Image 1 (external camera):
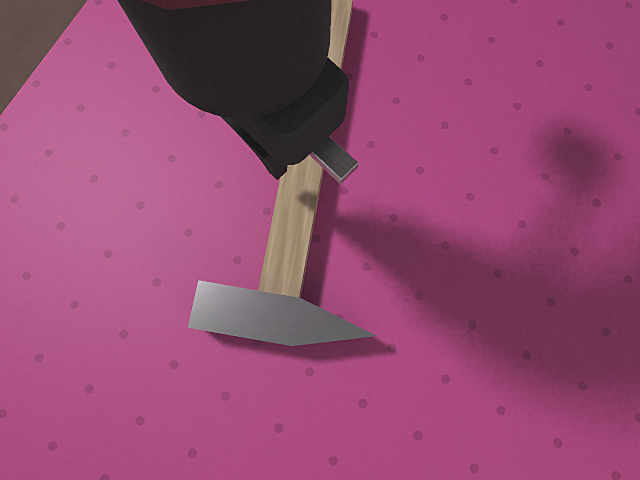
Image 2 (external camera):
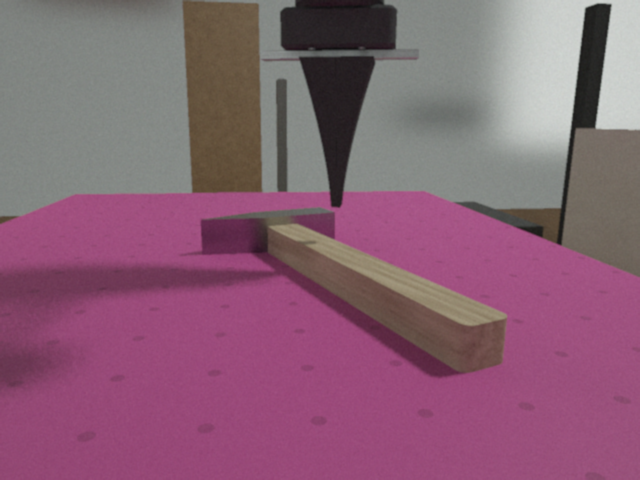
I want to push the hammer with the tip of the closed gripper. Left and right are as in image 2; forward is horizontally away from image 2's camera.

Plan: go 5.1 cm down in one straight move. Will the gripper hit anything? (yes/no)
yes
